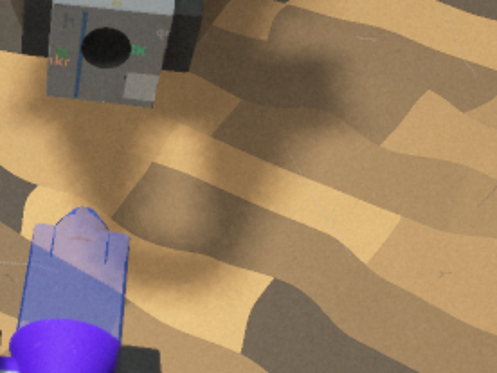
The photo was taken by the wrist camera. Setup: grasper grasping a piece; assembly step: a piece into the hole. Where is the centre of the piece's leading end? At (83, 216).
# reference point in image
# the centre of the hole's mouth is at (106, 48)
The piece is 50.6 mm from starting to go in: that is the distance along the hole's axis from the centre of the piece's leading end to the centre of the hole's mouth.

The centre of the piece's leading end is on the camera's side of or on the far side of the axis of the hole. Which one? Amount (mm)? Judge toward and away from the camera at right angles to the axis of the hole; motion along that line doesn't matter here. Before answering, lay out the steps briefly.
Tip at (83, 216), hole at (106, 48)
Gap along the axis ≈ 50.6 mm
Pushed straight in, it lands at (105, 48)
Its miss has a component of 0.1 px towards the camera
Scale that way ≈ 3.6 px/mm
Offset = 0.1 / 3.6 = 0.0 mm
Final answer: 0.0 mm

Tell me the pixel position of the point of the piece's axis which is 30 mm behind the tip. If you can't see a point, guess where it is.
(67, 340)

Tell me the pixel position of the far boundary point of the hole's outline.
(103, 68)

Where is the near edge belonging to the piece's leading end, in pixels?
(85, 206)

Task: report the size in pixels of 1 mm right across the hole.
4.3
